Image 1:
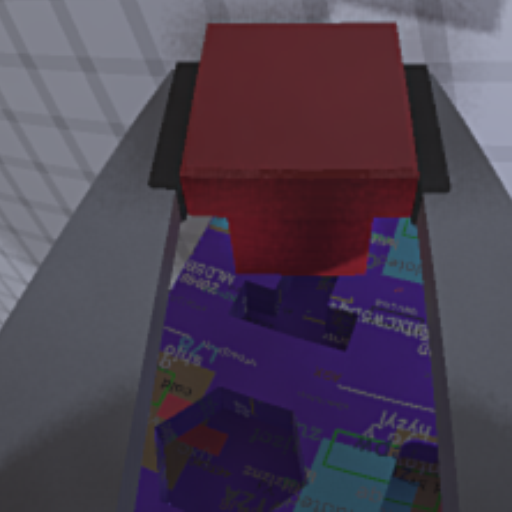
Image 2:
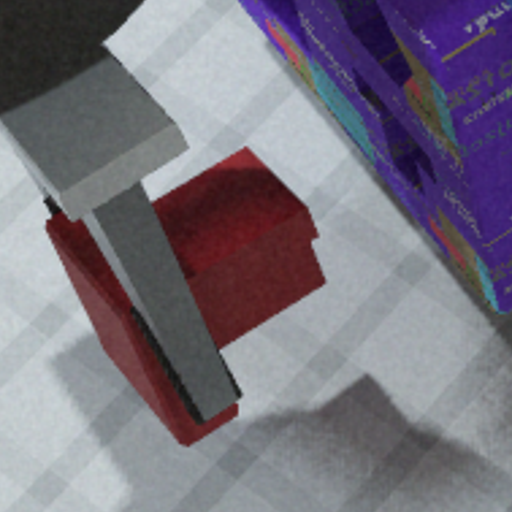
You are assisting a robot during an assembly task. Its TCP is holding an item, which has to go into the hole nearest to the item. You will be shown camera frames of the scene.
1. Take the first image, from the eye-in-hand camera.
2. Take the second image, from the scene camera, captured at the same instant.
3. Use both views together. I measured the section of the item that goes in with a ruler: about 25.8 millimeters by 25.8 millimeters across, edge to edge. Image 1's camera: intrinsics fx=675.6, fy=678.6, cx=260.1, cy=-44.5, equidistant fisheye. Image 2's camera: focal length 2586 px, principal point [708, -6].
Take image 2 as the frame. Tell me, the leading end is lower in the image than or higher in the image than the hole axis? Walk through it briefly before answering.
Leading end at [296, 223], hole at [400, 148]
Gap along the axis ≈ 25.6 mm
Pushed straight in, it lands at [404, 153]
Its miss has a component of 6.8 px toward the bottom of the picture
Scale that way ≈ 5.02 px/mm
Offset = 6.8 / 5.02 = 1.4 mm
Answer: Lower
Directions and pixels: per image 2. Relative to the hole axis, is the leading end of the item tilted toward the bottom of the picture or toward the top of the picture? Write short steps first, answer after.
Leading end at [296, 223]
30 mm back along its center line: [162, 305]
If it were straight, that would be at [164, 309]
The difference has a component of 4.6 px toward the top of the picture
At about 5.21 px/mm, that's 4.6 / 5.21 = 0.9 mm
Its rear end leans asin(0.9 / 30) = 2° that way, so its leading end points toward the bottom of the picture
Answer: Down
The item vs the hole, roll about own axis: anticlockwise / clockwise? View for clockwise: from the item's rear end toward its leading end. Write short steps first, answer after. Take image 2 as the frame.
Across its leading end, its midline runs from [276, 175] to [315, 270]
Matched to the hole, that would run from [287, 188] to [304, 258]
So it's rolled about 18° anticlockwise
Answer: Anticlockwise
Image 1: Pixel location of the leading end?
[301, 222]
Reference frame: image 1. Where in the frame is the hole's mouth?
[306, 285]
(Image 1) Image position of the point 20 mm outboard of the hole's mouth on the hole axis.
[308, 239]
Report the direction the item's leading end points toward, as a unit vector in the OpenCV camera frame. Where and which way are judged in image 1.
[0.05, 0.82, 0.57]
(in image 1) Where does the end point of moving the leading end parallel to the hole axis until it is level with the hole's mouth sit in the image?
[299, 283]
